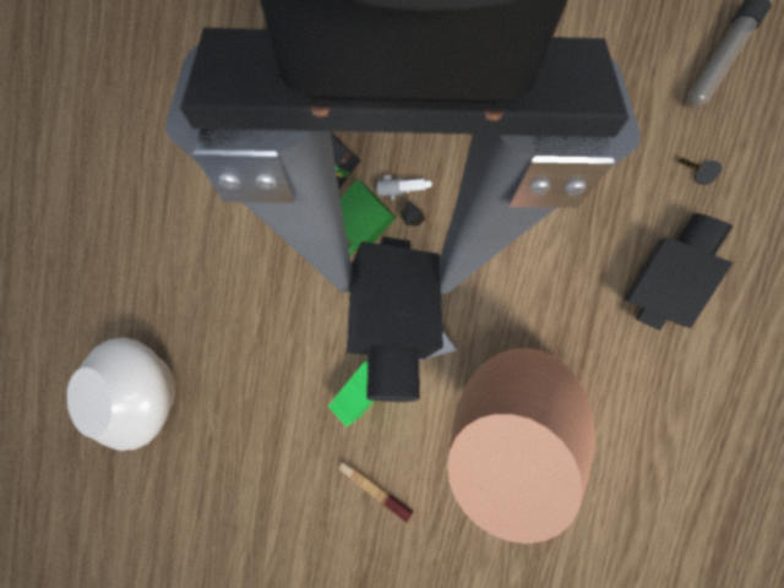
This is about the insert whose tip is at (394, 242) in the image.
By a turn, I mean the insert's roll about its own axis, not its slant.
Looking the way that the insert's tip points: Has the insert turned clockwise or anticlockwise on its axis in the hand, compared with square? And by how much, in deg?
clockwise, 15°
